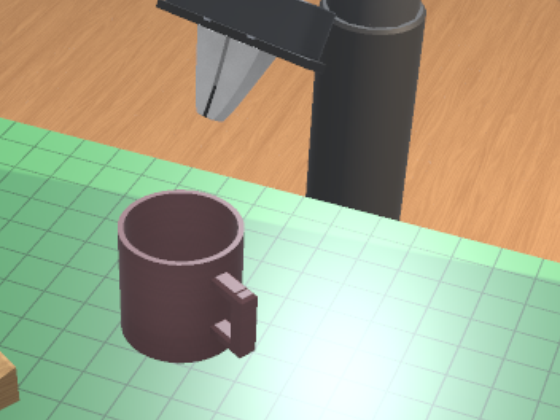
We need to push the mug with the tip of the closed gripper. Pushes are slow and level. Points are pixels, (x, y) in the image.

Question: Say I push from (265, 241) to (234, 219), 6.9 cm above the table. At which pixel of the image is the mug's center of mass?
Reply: (187, 288)

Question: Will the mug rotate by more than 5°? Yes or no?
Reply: Yes
